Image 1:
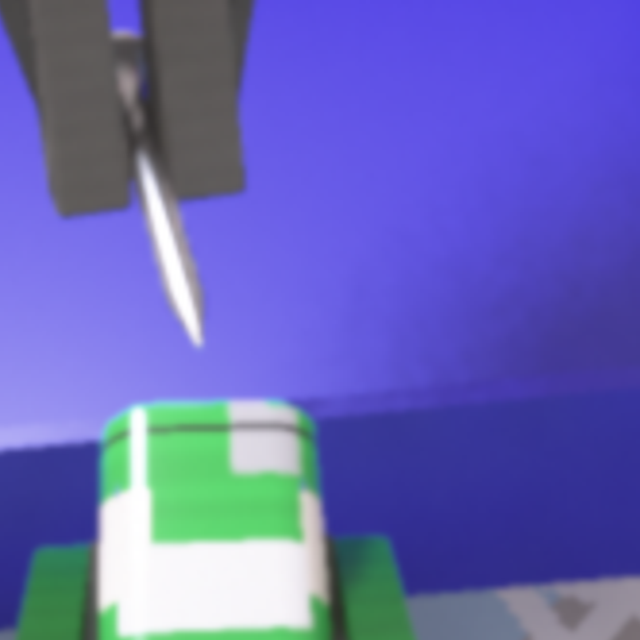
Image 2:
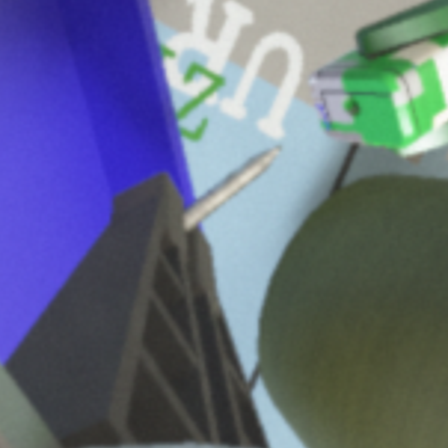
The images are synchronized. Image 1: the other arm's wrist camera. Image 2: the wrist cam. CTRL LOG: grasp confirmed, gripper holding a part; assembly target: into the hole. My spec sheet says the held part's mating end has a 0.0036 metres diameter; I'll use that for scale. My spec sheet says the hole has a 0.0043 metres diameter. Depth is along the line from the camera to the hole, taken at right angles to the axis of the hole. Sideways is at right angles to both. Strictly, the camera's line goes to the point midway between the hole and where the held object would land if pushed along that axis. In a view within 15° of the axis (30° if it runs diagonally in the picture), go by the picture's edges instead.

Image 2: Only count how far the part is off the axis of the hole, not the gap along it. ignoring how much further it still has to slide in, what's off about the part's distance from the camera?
it's too far
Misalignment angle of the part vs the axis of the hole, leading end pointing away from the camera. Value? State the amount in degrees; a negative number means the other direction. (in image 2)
-12.8
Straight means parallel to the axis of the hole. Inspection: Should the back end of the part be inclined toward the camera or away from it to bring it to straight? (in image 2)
The back end should be inclined 12.8° toward the camera.
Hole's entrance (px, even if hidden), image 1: (221, 475)
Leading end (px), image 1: (199, 346)
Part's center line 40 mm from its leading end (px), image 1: (118, 64)
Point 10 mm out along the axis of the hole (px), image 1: (217, 366)
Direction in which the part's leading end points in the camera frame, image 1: [0.24, 0.72, -0.66]
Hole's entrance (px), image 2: (351, 106)
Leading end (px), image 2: (282, 145)
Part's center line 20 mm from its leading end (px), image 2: (199, 210)
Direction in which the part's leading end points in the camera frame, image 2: [0.78, -0.55, 0.29]
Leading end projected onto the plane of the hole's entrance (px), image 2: (336, 111)
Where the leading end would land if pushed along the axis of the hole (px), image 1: (203, 503)
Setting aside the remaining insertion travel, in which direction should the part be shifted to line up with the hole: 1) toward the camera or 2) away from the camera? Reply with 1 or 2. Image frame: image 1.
1
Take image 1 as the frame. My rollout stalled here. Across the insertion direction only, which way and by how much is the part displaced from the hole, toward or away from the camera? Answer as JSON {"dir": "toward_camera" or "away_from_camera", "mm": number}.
{"dir": "away_from_camera", "mm": 4}
